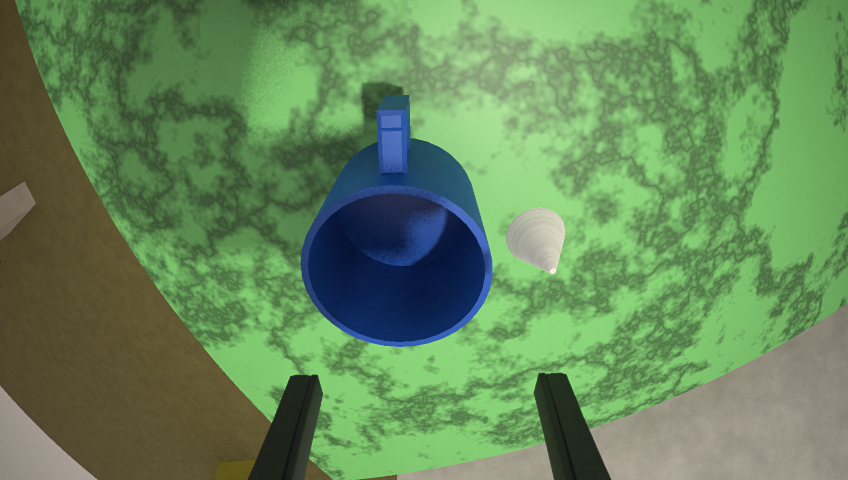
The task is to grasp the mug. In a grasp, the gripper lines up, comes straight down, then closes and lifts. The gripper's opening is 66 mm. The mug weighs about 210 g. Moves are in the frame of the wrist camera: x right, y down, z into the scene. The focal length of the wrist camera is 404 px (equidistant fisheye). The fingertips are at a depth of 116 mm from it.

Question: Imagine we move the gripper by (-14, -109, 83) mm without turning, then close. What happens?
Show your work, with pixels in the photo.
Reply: Open fingertips: (336, 115) and (464, 112)
Their height above the table: 19 mm
Way in: clear.
The fingers overlap it by 44 mm from their tips.
Width at the pads: 11 mm
Once gripped, the pads press on it head-on.
Weight: about 210 g
Center of mass: (400, 221), 57 mm horizontally from the middle of where it's gripped
The pads can hold that.
Answer: It's held firmly, and lifts cleanly.
